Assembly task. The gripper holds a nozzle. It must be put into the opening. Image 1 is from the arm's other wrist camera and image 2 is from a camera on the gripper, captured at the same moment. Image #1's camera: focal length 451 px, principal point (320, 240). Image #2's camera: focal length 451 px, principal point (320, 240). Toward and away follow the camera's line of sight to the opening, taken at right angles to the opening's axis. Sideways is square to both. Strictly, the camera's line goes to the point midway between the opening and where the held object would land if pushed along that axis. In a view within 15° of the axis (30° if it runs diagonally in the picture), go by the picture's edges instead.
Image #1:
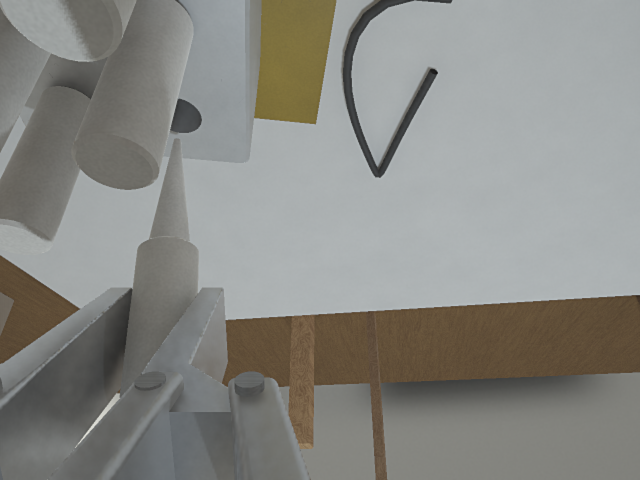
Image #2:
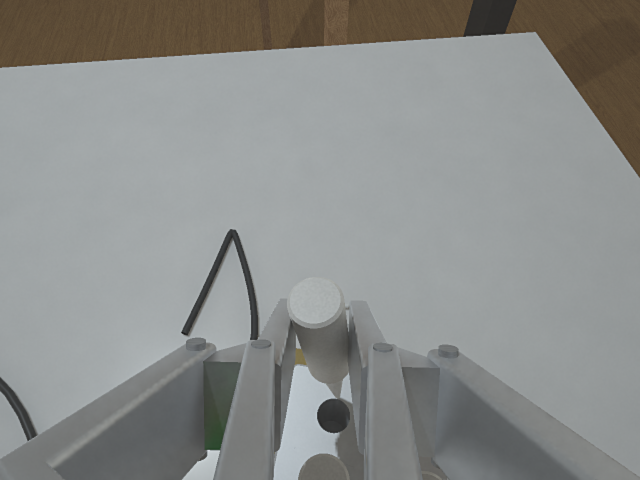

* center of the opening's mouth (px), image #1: (178, 116)
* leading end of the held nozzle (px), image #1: (177, 140)
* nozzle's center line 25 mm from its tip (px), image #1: (172, 201)
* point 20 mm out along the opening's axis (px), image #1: (166, 163)
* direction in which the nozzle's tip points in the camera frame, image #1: [-0.11, -0.85, 0.52]
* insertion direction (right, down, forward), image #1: [0.00, -0.85, 0.53]
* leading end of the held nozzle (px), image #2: (337, 396)
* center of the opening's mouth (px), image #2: (333, 415)
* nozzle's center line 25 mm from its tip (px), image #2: (333, 377)
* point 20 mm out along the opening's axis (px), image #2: (335, 403)
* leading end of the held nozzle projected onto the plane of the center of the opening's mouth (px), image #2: (337, 398)
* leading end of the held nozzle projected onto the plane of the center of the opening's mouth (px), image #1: (179, 133)
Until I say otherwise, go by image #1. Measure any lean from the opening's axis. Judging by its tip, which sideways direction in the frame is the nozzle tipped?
Left
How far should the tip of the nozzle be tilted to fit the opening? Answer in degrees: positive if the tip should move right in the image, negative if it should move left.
+6°
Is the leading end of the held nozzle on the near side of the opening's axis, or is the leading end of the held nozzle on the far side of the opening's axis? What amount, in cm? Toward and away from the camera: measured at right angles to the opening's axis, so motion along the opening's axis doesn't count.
0.8 cm to the far side
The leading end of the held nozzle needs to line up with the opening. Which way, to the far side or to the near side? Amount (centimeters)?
0.8 cm to the near side
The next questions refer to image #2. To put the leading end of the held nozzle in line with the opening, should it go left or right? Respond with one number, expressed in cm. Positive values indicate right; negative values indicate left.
-0.2
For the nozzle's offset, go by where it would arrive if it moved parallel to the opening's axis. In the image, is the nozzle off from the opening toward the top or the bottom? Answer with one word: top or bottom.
top
